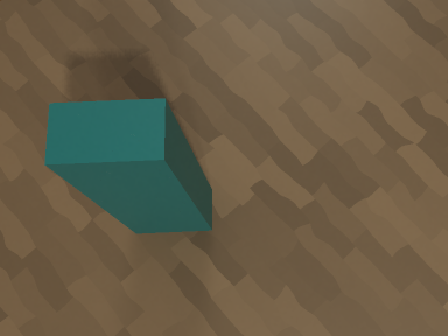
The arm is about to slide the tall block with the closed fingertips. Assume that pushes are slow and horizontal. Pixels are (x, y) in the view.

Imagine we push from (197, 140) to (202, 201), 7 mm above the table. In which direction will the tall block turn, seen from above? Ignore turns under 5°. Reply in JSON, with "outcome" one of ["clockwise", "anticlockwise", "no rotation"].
{"outcome": "clockwise"}
